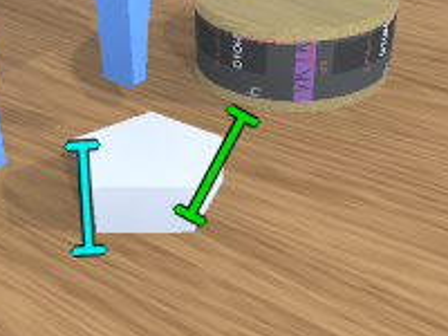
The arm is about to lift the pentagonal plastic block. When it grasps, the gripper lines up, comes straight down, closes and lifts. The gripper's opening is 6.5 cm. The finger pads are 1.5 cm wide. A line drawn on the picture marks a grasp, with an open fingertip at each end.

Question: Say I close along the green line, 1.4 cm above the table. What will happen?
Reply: It's held firmly, and lifts cleanly.
